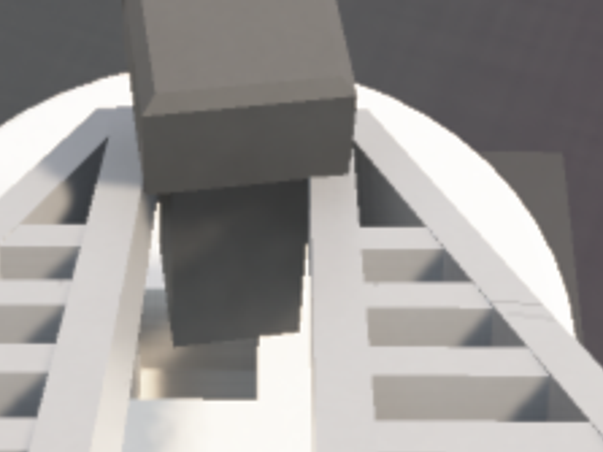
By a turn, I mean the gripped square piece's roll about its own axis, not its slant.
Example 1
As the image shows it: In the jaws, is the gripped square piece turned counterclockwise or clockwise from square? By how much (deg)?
Counterclockwise, 9 degrees
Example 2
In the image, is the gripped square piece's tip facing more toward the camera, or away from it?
Away
